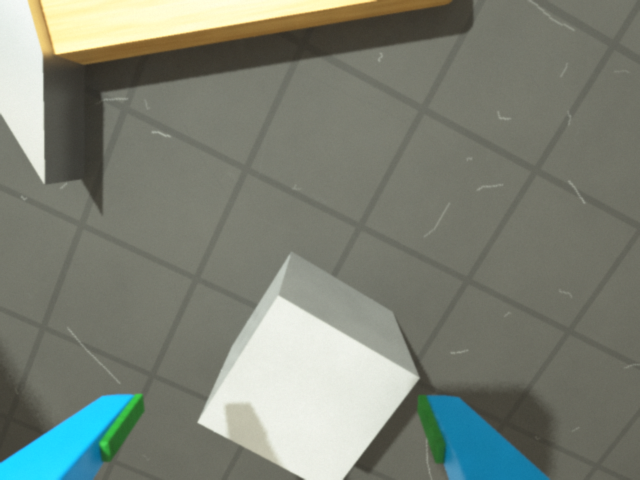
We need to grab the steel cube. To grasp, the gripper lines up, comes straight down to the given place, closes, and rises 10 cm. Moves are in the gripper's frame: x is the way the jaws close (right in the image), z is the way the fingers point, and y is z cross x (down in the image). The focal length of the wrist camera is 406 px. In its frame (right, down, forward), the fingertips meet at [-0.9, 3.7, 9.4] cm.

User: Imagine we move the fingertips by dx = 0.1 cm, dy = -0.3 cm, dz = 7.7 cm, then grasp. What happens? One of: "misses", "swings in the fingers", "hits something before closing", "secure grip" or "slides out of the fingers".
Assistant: slides out of the fingers

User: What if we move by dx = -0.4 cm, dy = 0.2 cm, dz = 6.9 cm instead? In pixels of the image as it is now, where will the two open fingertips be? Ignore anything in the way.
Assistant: [209, 299] and [367, 299]

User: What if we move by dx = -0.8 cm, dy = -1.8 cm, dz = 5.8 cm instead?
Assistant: [186, 258] and [361, 258]
